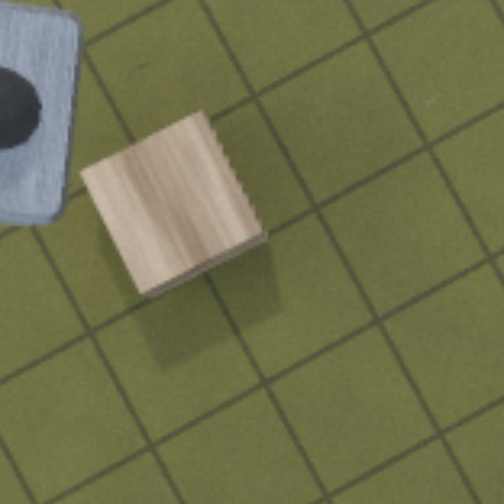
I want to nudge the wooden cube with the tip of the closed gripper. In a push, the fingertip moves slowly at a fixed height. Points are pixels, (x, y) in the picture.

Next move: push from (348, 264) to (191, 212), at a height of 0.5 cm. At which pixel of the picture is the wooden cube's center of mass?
(176, 206)

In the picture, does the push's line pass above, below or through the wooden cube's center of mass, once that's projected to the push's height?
Through it

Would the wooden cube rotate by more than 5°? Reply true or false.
false
